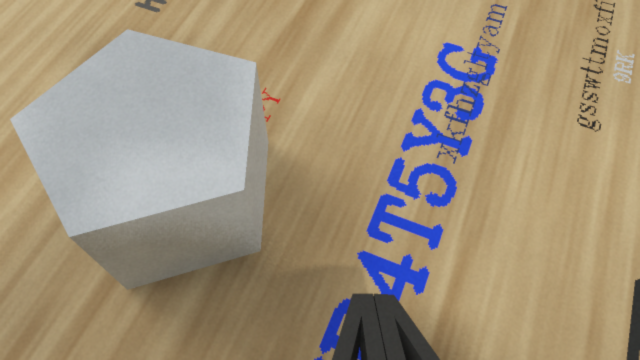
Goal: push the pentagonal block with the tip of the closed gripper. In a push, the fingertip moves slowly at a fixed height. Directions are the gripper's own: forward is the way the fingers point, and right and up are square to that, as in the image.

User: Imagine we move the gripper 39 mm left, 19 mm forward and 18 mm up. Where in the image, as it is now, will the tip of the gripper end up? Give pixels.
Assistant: (195, 184)

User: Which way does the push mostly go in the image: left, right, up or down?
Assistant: left

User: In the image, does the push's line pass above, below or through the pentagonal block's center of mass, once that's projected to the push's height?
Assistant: Through it

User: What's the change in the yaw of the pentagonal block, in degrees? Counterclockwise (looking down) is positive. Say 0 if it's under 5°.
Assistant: 0
